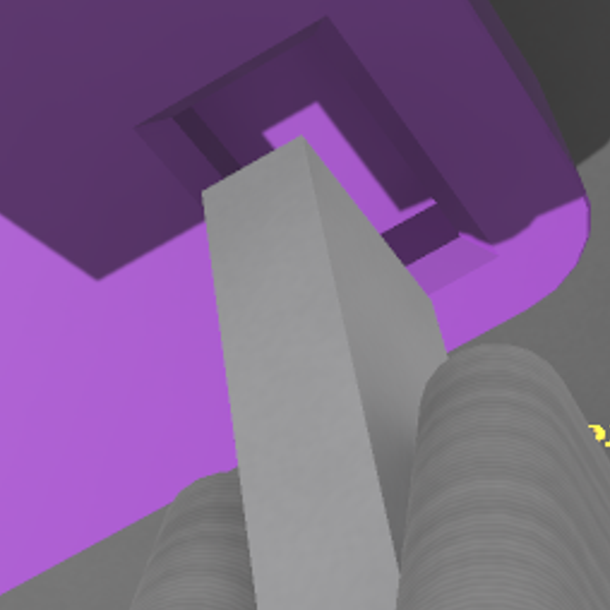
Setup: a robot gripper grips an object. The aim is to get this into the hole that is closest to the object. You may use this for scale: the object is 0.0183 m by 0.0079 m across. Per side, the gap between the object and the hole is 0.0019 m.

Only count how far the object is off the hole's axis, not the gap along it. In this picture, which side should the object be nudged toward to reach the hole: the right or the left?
It should be nudged toward the right.
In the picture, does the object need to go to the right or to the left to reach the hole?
It needs to go to the right.
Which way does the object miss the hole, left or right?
left
